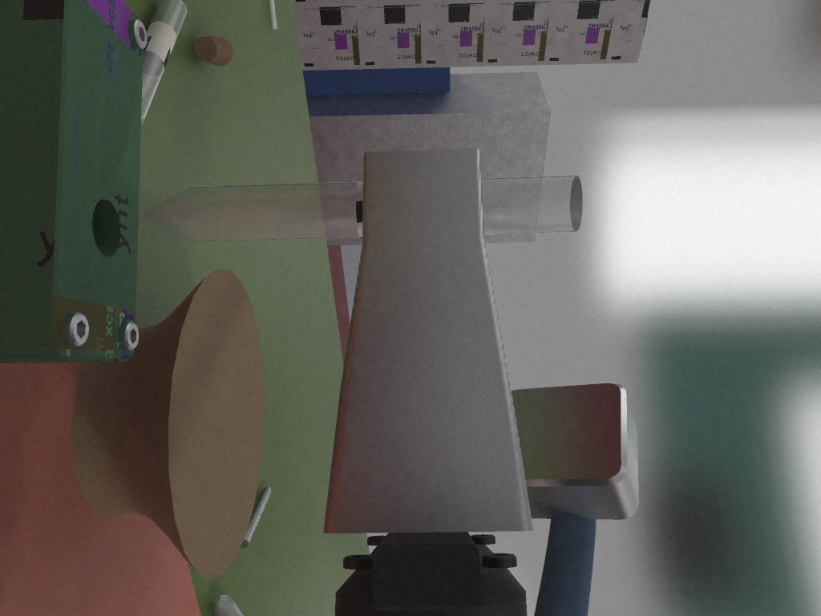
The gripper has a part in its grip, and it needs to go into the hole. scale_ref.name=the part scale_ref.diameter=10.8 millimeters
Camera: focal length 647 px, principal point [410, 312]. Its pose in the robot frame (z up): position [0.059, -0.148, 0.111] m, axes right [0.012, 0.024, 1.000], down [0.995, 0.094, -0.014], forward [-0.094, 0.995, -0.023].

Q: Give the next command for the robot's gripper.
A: Move the part 0.23 cm toward the bottom of the picture and 0.49 cm to the far side. Then push it straight in.

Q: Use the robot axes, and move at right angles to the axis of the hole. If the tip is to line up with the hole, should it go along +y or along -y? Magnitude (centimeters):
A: +y, 0.53 cm

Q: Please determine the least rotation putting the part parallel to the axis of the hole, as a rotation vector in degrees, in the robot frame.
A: [-1, 0, 0]

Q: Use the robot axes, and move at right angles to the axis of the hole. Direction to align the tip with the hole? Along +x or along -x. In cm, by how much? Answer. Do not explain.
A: +x, 0.10 cm

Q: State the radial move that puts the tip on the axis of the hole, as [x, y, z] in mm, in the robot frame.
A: [1.0, 5.3, 0.0]

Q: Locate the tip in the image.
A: [146, 216]

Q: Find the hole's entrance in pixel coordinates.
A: [107, 228]

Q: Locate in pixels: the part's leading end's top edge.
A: [146, 209]

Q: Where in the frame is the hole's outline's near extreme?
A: [92, 228]

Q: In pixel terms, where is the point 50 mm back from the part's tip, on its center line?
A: [400, 208]

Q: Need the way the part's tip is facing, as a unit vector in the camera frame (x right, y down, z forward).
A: [-1.00, 0.02, 0.03]

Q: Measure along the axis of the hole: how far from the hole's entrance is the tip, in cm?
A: 1.06 cm

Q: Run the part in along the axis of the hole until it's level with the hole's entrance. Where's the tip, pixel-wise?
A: [94, 216]

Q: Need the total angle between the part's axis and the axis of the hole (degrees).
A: 0.8°
